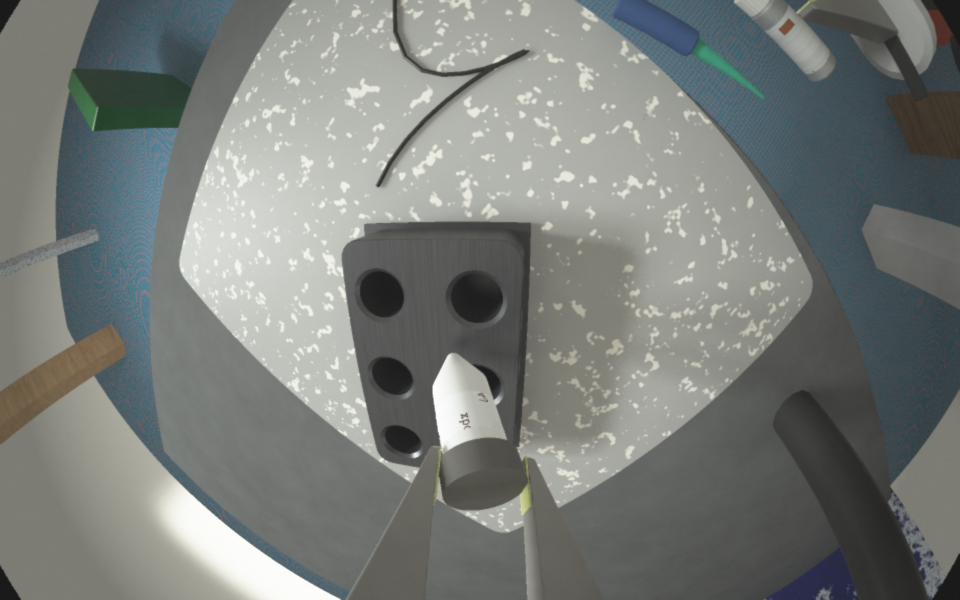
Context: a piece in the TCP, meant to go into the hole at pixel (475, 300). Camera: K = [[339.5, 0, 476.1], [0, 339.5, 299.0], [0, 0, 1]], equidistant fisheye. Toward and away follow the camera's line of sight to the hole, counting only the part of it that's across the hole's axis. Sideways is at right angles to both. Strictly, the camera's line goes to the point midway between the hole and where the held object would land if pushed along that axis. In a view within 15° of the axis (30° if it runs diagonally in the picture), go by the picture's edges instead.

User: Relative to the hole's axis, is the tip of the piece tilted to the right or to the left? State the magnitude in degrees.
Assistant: Left, 22.2 degrees
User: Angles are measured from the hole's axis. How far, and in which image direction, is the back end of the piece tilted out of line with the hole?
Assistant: 22.2° to the right
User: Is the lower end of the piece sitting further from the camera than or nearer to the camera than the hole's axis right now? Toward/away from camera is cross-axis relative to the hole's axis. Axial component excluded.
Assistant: Further
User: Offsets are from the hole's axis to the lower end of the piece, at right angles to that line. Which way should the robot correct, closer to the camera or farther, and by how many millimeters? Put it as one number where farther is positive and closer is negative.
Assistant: -27.7 mm
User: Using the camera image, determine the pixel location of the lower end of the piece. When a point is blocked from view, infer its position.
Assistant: (453, 357)
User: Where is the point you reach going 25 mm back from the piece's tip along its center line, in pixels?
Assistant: (462, 395)
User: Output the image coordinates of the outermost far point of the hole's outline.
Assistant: (466, 322)
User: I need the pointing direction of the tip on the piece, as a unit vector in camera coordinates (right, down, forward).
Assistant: [-0.20, -0.47, 0.86]
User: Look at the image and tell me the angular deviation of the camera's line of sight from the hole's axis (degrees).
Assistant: 22.0 degrees
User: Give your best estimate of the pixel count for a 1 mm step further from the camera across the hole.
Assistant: 2.1
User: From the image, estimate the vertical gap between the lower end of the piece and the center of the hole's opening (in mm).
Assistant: 7.2 mm
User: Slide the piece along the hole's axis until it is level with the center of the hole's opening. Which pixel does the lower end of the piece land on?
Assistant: (456, 350)
